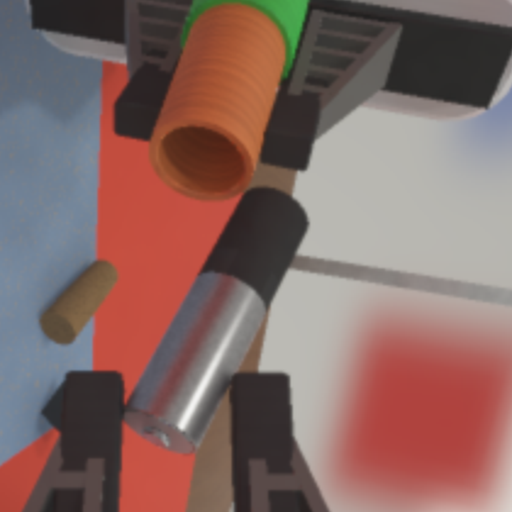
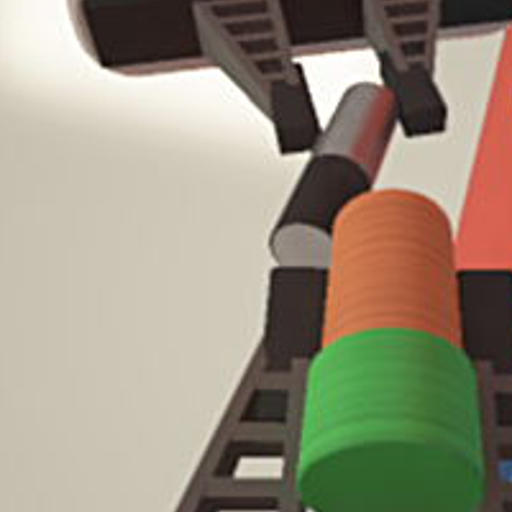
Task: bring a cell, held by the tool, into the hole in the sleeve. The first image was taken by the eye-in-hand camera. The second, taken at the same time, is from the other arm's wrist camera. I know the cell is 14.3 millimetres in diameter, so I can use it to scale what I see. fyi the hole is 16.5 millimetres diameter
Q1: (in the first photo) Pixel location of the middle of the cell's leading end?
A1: [274, 213]
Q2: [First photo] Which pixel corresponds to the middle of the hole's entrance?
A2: [200, 163]
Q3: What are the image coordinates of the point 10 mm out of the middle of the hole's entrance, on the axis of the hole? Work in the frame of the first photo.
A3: [187, 204]
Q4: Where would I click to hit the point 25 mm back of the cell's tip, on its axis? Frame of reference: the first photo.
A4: [220, 315]
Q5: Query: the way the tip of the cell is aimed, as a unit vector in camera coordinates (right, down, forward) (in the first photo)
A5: [0.44, -0.83, 0.34]
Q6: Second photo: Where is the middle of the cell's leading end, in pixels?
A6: [306, 252]
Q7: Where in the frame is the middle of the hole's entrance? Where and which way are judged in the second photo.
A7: [393, 236]
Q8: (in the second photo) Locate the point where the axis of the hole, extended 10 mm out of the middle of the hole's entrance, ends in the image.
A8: [393, 199]
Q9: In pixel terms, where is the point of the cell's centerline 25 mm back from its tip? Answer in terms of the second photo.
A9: [341, 172]
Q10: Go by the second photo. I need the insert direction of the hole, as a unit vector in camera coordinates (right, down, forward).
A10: [-0.02, 0.73, -0.69]
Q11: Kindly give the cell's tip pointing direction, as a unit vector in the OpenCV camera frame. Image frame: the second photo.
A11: [-0.21, 0.70, -0.68]
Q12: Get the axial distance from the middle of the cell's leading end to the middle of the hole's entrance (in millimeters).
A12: 2.7 mm
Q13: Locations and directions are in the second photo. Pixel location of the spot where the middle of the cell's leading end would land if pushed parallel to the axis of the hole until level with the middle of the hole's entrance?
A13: [305, 263]
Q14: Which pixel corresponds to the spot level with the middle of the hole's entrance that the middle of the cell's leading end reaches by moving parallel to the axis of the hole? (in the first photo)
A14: [277, 203]
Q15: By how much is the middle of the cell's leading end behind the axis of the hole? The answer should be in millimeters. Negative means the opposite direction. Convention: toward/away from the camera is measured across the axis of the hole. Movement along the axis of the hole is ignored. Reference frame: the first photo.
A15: 4.6
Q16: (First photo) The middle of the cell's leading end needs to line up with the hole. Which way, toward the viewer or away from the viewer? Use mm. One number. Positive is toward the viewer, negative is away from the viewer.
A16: 4.6
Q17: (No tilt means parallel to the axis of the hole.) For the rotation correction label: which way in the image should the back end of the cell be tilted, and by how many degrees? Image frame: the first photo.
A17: Right, 11°
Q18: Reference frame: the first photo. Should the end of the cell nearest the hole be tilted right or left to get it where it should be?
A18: left
